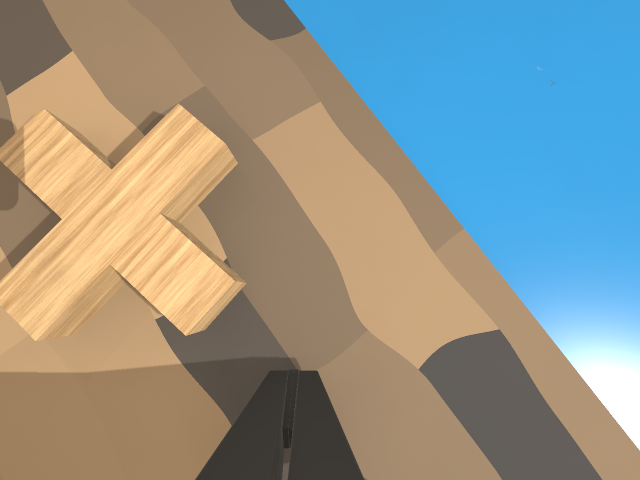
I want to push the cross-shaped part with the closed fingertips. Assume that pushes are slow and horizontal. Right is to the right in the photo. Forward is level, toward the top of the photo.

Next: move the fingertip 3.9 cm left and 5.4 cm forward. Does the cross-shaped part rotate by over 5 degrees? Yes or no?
Yes

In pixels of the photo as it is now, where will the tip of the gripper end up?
[200, 239]

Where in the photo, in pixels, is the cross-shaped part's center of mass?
[125, 221]

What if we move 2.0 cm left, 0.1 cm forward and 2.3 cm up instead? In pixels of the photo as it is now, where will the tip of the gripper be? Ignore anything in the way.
[226, 393]

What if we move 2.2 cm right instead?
[352, 378]

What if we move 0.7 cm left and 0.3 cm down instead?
[277, 375]

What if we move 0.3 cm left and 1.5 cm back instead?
[286, 421]
